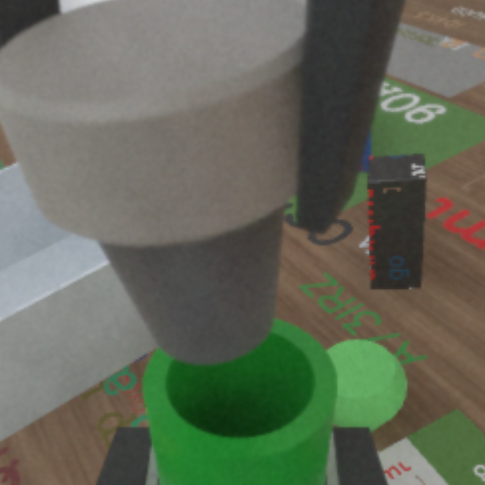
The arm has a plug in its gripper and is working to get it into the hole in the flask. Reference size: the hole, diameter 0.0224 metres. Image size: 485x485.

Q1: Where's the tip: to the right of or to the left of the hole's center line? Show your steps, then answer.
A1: Tip at [213, 317], hole at [240, 377]
Gap along the axis ≈ 12.6 mm
Pushed straight in, it lands at [217, 381]
Its miss has a component of 23.1 px to the left
Scale that way ≈ 6.69 px/mm
Offset = 23.1 / 6.69 = 3.5 mm
Final answer: Left

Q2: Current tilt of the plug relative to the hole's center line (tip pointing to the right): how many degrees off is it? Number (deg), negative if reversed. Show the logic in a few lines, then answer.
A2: Tip at [213, 317]
30 mm back along its center line: [166, 100]
If it were straight, that would be at [198, 94]
The difference has a component of 32.9 px to the left
At about 10.05 px/mm, that's 32.9 / 10.05 = 3.3 mm
Its tail end leans asin(3.3 / 30) = 6° that way, so its tip points to the right
Final answer: 6

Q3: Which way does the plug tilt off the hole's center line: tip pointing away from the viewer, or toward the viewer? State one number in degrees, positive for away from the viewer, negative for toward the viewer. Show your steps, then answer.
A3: If it were straight, the plug would be seen about 49° from end-on
It's seen about 48° from end-on
Its tail end leans 49 - 48 = 1° toward the viewer, so its tip points away from the viewer
Final answer: 1

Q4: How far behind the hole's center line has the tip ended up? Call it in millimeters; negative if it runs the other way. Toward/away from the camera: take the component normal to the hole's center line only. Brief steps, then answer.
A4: Tip at [213, 317], hole at [240, 377]
Gap along the axis ≈ 12.6 mm
Pushed straight in, it lands at [217, 381]
Its miss has a component of 2.4 px toward the viewer
Scale that way ≈ 4.94 px/mm
Offset = 2.4 / 4.94 = 0.5 mm
Final answer: -0.5
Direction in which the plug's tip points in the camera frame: [0.11, 0.71, 0.70]
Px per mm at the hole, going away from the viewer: 4.9
